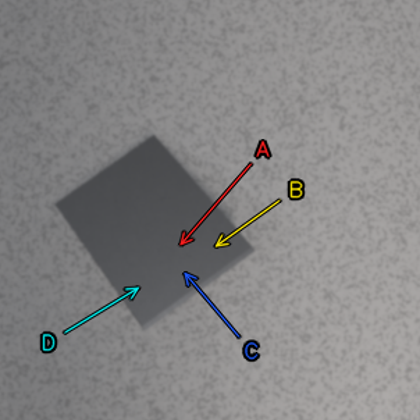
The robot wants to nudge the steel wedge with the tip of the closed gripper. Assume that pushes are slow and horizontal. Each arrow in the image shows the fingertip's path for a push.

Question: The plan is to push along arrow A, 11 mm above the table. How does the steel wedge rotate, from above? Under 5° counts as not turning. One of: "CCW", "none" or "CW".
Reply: CW
